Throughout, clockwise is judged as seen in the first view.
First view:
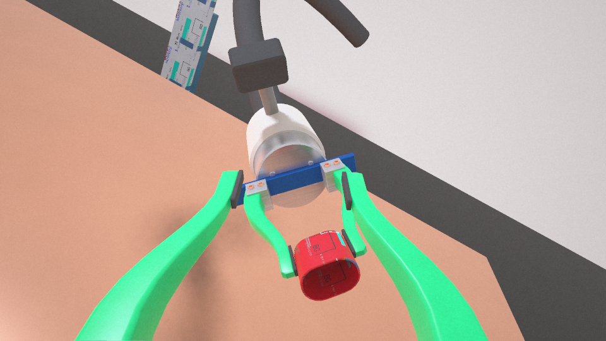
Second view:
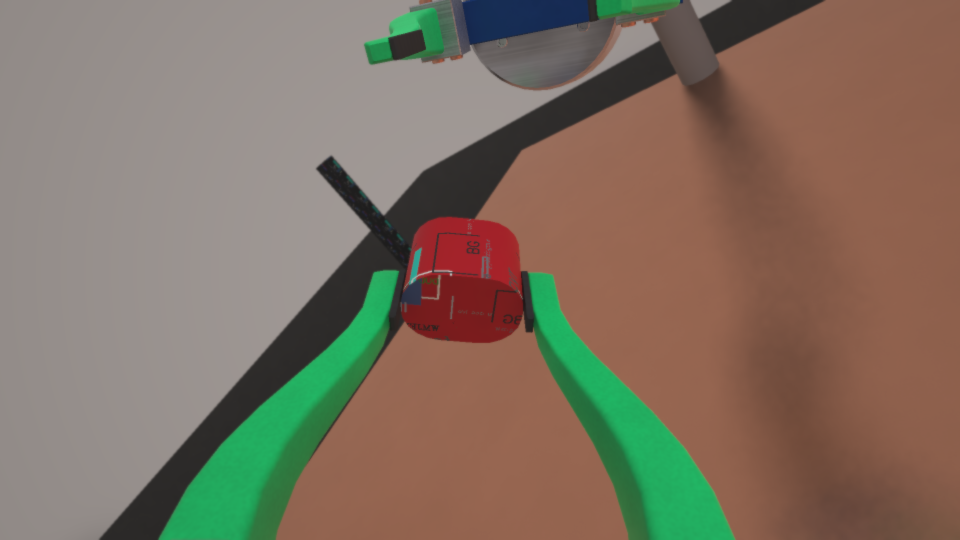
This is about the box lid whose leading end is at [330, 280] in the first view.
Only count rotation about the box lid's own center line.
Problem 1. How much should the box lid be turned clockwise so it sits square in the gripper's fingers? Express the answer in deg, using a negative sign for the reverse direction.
5
